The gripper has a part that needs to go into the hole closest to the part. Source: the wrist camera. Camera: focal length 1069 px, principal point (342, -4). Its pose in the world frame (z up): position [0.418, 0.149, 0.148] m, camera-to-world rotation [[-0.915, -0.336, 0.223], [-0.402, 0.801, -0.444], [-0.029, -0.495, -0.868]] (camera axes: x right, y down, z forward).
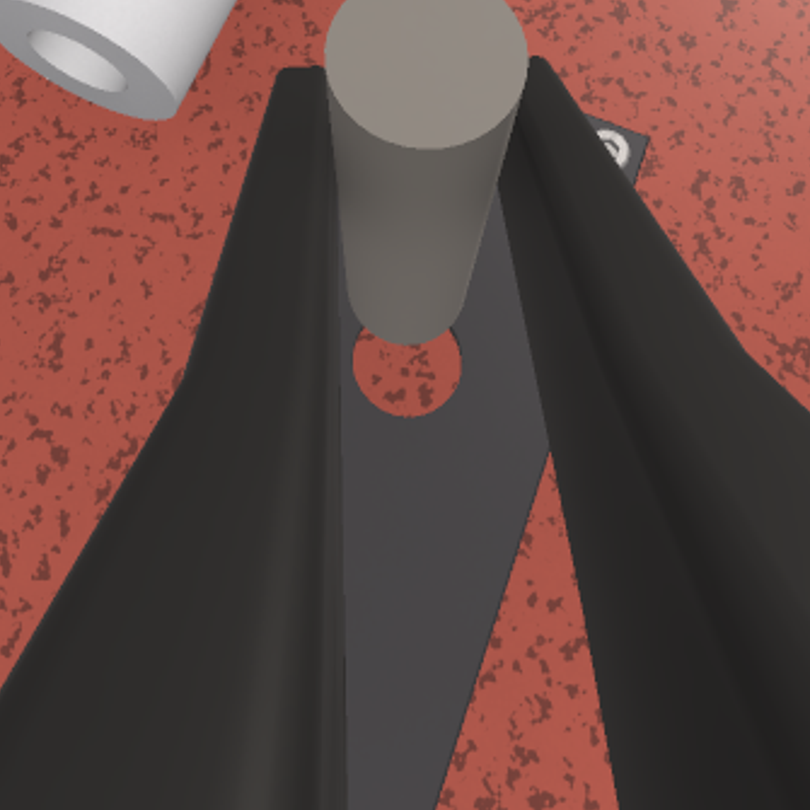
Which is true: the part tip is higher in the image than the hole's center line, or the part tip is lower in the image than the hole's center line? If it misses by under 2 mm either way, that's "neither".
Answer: neither
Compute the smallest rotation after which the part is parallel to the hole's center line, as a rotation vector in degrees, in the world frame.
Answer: [0, 0, 0]
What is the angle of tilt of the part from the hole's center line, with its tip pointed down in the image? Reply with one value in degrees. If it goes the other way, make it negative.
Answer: 0
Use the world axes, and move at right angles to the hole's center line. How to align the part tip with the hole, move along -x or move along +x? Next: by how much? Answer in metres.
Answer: -x, 0.001 m
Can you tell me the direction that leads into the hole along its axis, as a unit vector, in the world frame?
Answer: [0.00, 0.00, -1.00]
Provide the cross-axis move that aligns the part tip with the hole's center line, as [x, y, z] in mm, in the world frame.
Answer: [-0.9, -0.4, 0.0]
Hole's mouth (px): (407, 358)
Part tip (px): (406, 284)
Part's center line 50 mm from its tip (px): (423, 81)
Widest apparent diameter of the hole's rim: 114 px
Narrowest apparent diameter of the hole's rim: 109 px
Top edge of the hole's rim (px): (405, 302)
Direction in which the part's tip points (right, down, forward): [0.03, 0.49, 0.87]
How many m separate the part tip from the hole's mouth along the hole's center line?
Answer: Hard to tell from nearly end-on: roughly 0.036 to 0.052 m. A side view would settle it.
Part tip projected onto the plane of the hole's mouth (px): (399, 358)
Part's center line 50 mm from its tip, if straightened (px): (423, 81)
